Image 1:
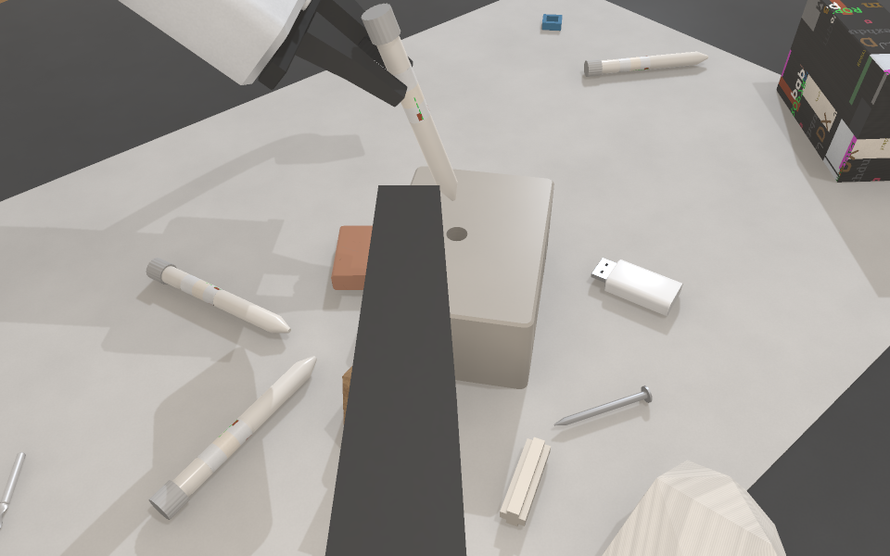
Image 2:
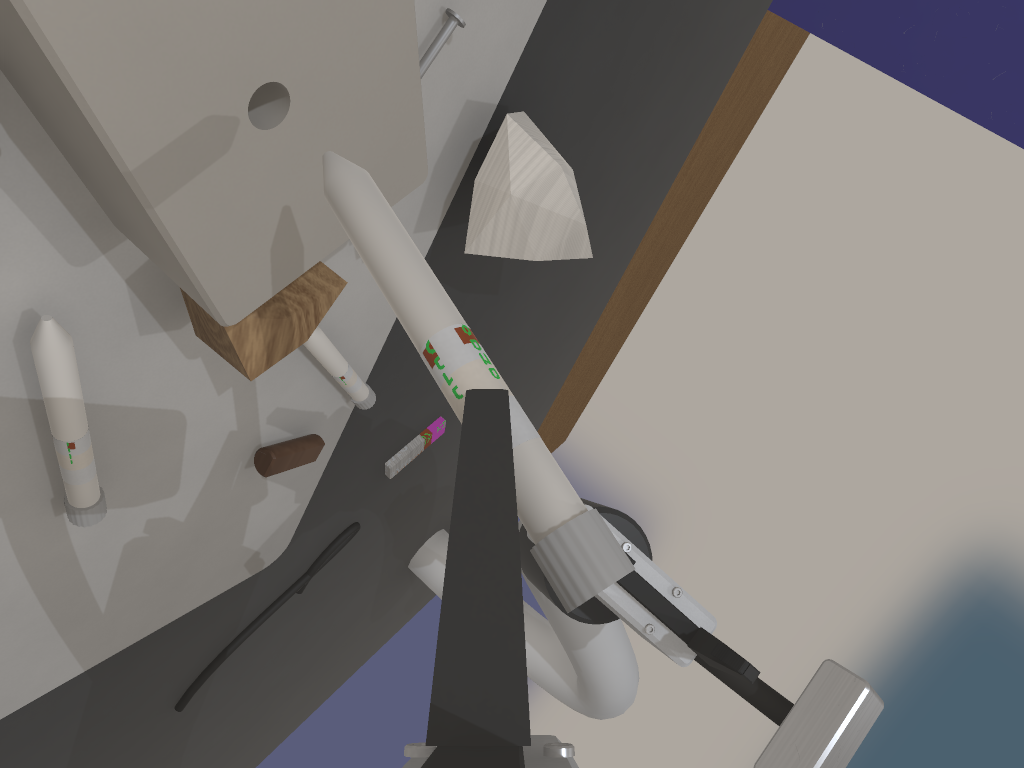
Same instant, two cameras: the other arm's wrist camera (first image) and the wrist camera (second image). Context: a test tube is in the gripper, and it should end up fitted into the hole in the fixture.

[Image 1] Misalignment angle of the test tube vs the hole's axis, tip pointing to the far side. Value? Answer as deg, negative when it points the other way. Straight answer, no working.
-0.9

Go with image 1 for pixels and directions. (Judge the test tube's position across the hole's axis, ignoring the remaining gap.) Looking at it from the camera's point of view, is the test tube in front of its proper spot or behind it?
behind

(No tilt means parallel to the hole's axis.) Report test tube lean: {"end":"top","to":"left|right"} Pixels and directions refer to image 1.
{"end":"top","to":"left"}
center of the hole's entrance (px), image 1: [456, 233]
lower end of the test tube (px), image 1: [453, 199]
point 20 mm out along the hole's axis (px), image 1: [456, 201]
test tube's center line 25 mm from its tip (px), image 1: [435, 156]
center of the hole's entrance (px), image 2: [269, 106]
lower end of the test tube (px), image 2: [328, 156]
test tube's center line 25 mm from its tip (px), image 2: [387, 250]
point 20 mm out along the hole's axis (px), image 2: [336, 157]
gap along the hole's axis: 20.0 mm
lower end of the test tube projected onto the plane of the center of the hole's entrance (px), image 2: [261, 104]
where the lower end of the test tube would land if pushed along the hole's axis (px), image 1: [454, 231]

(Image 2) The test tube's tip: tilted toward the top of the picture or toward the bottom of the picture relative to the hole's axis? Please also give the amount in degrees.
up, 16.0°
